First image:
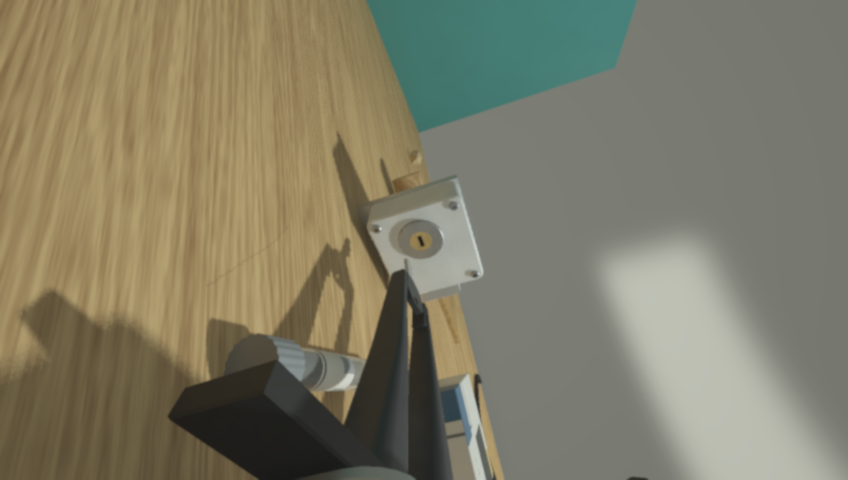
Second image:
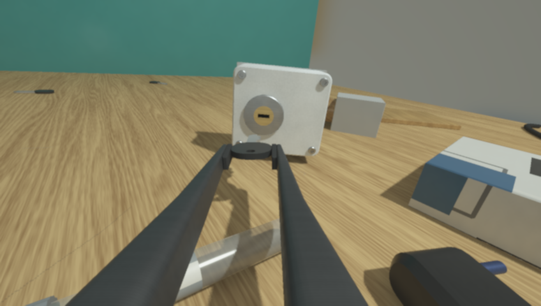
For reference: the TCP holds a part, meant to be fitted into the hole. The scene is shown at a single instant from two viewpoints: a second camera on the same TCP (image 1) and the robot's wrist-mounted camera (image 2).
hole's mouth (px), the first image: (421, 241)
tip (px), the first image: (407, 260)
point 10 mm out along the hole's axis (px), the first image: (421, 250)
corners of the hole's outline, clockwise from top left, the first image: (416, 236), (420, 235), (424, 245), (421, 246)
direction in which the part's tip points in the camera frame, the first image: [-0.12, -0.51, 0.85]
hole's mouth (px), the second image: (263, 116)
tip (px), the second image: (255, 135)
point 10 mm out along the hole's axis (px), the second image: (263, 120)
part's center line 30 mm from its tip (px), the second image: (251, 151)
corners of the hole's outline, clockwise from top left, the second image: (257, 113), (269, 114), (269, 118), (257, 117)
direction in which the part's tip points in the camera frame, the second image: [0.00, -0.31, 0.95]
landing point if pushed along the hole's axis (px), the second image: (257, 125)
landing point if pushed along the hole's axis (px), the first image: (407, 239)
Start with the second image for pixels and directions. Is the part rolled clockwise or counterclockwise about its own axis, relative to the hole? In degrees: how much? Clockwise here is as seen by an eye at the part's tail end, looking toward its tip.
counterclockwise, 5°
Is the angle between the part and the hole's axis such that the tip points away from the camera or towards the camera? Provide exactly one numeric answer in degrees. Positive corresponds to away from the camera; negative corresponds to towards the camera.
+5
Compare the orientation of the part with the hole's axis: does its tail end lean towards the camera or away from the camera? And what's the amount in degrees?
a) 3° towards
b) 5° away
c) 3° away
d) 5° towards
d
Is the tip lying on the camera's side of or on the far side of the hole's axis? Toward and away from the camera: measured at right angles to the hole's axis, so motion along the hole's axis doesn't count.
far side
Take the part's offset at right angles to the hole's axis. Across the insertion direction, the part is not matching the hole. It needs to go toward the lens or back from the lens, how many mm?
Toward the lens, 7.1 mm.
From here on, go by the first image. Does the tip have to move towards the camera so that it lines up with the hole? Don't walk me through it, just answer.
no
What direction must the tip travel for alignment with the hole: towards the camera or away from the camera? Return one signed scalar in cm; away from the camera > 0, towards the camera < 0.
+0.15
